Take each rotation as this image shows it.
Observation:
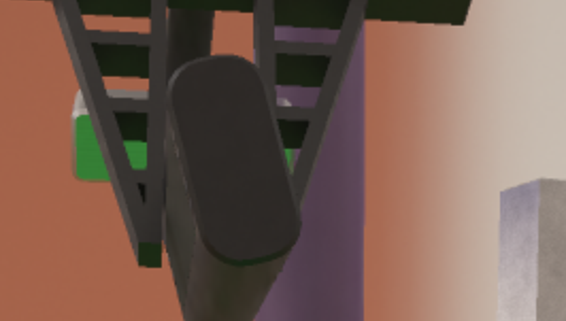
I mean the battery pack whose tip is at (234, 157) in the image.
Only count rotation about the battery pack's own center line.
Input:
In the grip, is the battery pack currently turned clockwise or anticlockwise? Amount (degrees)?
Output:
15° anticlockwise
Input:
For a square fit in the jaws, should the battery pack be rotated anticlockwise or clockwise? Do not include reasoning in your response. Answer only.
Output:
clockwise
